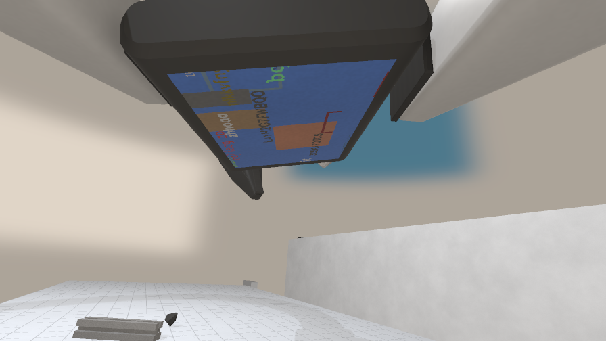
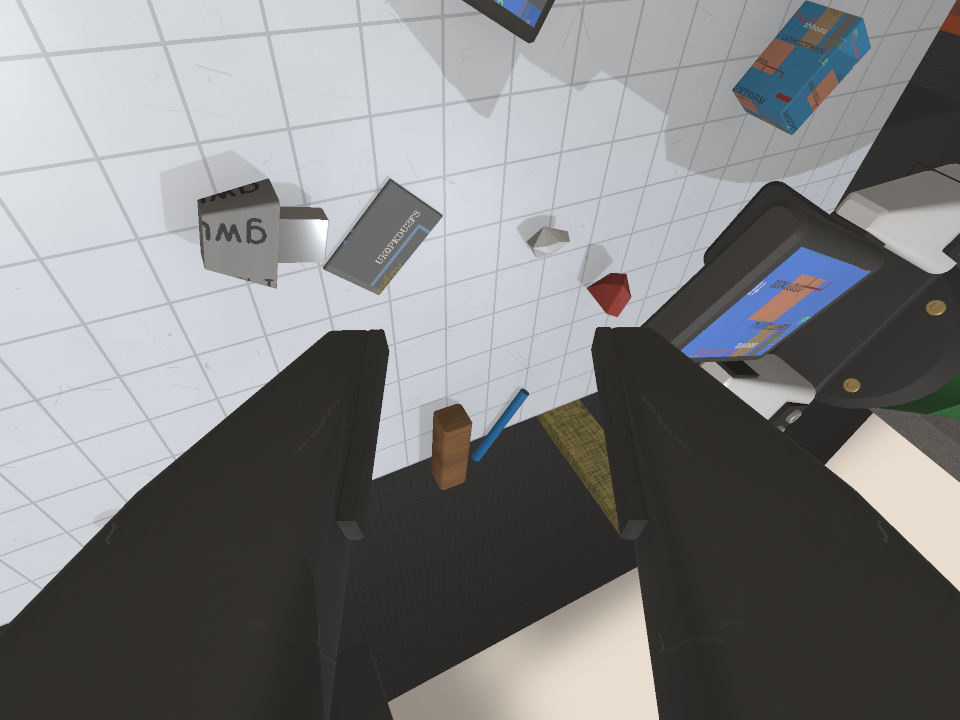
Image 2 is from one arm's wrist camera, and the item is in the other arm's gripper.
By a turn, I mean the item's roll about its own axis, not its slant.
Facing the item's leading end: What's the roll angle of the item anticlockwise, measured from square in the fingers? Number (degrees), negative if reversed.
-10

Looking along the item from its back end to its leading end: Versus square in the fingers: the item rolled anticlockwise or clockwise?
Anticlockwise

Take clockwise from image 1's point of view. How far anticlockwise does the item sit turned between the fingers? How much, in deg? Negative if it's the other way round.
10
